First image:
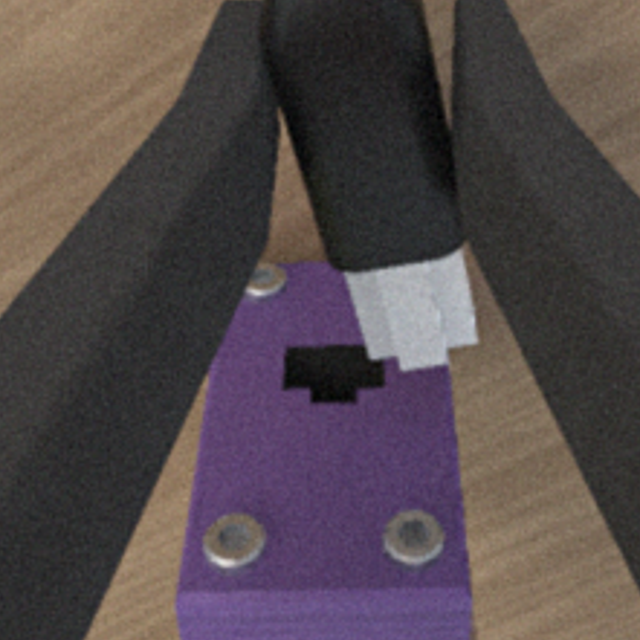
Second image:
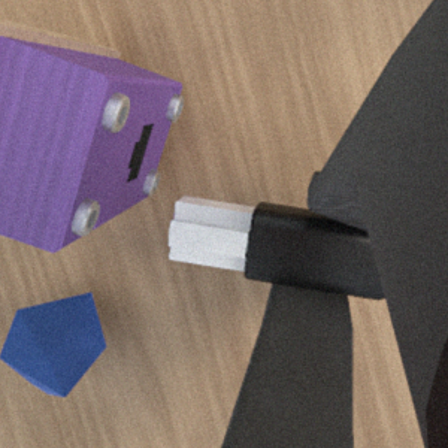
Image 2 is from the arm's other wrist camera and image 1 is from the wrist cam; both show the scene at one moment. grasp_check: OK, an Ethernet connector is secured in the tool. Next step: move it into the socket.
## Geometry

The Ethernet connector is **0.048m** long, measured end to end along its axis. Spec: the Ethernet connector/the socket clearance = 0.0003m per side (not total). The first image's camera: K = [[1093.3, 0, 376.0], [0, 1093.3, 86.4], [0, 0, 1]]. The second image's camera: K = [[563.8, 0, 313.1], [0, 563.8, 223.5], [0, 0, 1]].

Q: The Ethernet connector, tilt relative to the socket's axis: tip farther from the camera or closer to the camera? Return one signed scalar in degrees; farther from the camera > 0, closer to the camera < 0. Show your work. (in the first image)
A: If it were straight, the Ethernet connector would be seen about 46° from end-on
It's seen about 45° from end-on
Its tail end leans 46 - 45 = 1° closer to the camera, so its tip points farther from the camera
So: +1
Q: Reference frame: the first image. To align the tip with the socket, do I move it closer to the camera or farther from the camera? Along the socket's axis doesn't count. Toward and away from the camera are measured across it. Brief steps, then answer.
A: The first image: tip at (422, 330), socket at (333, 366)
The second image: tip at (176, 226), socket at (140, 152)
Let g be the gap along the axis, d the offset away from the first image's camera, and s the offset to the right in the first image
s ≈ 10.2 mm
In the first image it looks 3.4 mm out along the axis: 0.69 g + 0.72 d - 0.04 s = 3.4
In the second image it looks 11.1 mm out along the axis: 0.97 g + 0.24 d + 0.04 s = 11.1
Solving: g = 12.7 mm, d = -6.9 mm
So: farther
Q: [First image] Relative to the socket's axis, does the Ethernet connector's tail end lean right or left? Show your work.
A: Tip at (422, 330)
30 mm back along its center line: (366, 108)
If it were straight, that would be at (427, 98)
The difference has a component of 61.7 px left
At about 10.55 px/mm, that's 61.7 / 10.55 = 5.8 mm
Its tail end leans asin(5.8 / 30) = 11° that way, so its tip points right
So: left
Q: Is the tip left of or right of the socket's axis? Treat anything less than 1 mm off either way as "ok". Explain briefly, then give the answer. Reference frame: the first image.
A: Tip at (422, 330), socket at (333, 366)
Gap along the axis ≈ 12.6 mm
Pushed straight in, it lands at (420, 410)
Its miss has a component of 86.4 px right
Scale that way ≈ 8.47 px/mm
Offset = 86.4 / 8.47 = 10.2 mm
So: right
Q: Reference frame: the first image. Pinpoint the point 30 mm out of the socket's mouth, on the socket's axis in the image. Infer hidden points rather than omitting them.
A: (326, 165)
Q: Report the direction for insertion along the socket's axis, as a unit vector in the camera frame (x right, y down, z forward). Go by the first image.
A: [0.01, 0.85, 0.53]
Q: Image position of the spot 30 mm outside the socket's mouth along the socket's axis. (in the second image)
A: (278, 203)
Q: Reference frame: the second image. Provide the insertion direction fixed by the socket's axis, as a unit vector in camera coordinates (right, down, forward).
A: [-0.94, -0.34, -0.08]
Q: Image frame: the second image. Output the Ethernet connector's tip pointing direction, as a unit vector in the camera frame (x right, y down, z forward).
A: [-0.99, -0.16, -0.02]
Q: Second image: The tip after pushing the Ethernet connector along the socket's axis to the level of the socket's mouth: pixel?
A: (114, 204)
